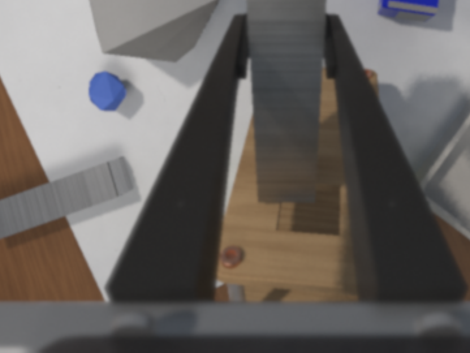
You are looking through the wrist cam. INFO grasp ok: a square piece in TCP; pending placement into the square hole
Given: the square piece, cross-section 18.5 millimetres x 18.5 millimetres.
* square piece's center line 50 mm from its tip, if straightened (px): [280, 58]
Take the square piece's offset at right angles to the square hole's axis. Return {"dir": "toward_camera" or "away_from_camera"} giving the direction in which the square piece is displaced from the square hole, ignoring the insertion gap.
{"dir": "away_from_camera"}
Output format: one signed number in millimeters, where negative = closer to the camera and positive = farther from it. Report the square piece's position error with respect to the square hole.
8.6
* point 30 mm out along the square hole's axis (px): [309, 139]
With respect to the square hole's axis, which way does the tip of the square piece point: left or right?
left
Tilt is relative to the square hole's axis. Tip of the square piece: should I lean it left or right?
Right.
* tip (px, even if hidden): [286, 180]
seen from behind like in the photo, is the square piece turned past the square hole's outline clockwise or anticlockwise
anticlockwise
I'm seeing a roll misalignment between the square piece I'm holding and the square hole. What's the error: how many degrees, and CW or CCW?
6.6° CCW
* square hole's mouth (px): [309, 206]
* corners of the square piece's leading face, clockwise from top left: [262, 160], [310, 160], [312, 202], [259, 202]
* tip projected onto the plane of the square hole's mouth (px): [286, 186]
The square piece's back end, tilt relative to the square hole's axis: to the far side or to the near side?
near side
